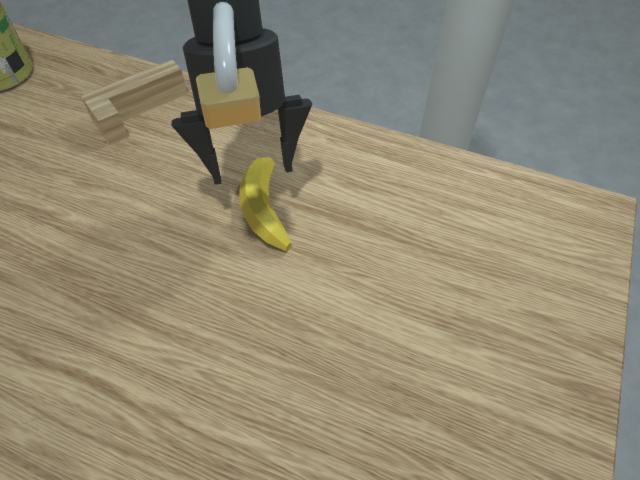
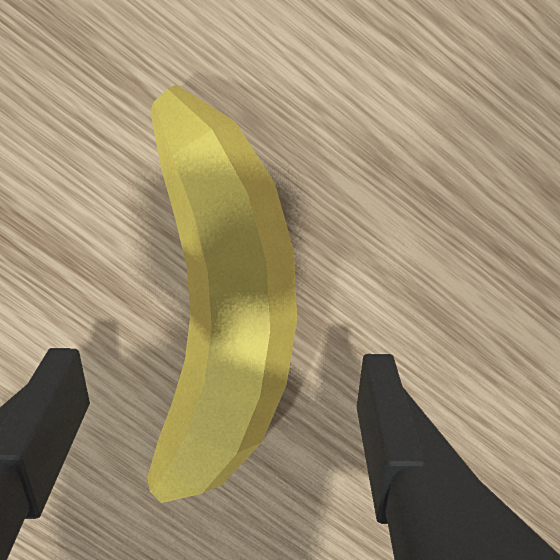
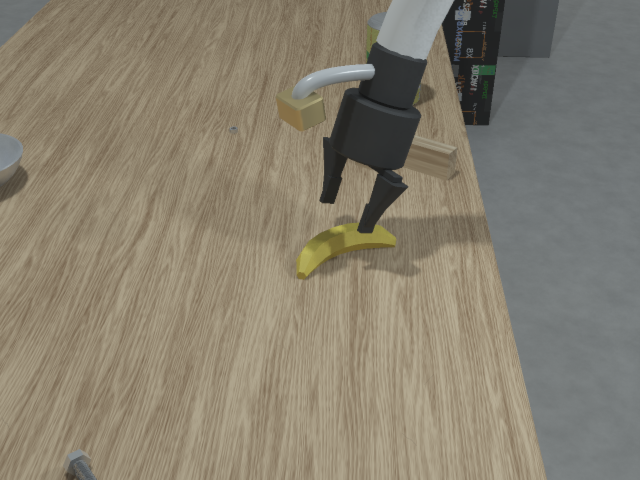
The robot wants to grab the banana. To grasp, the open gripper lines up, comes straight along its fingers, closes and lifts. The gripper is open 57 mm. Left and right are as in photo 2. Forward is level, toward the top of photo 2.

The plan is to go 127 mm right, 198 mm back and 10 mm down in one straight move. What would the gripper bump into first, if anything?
The L-shaped block
